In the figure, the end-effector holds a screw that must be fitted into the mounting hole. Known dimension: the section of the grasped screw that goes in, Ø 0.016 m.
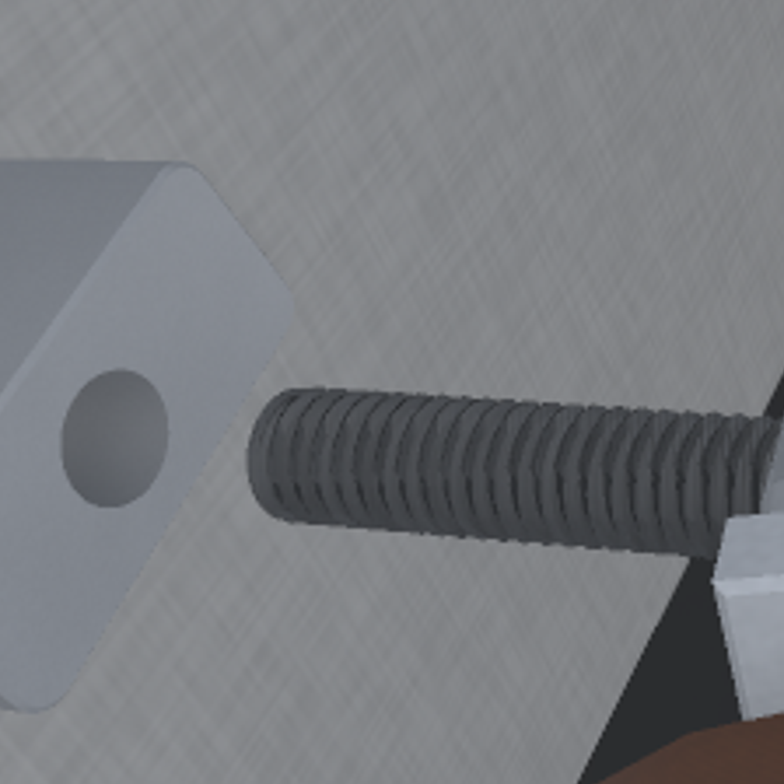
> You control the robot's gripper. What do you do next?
It's lined up and straight, so guide it straight in.
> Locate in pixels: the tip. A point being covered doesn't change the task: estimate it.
[290, 454]
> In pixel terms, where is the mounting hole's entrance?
[116, 438]
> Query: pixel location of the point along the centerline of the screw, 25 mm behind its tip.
[476, 467]
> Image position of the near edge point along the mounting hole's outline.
[61, 434]
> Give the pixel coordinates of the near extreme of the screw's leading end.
[247, 450]
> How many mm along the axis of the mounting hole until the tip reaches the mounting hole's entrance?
25.3 mm
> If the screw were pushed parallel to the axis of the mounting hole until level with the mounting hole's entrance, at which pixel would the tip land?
[117, 441]
